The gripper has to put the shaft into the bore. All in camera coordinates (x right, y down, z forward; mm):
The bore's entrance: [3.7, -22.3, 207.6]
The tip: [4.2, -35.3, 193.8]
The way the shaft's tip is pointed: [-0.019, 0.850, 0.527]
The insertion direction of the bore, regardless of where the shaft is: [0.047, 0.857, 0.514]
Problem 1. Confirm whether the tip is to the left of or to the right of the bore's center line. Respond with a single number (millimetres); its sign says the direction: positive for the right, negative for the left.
1.3

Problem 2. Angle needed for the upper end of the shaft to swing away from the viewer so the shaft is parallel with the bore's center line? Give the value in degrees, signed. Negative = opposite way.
1

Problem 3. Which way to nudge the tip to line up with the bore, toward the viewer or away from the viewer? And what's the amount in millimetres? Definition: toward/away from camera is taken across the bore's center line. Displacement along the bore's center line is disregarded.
away, 5.1 mm

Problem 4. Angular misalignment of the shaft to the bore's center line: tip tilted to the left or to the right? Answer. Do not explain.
left
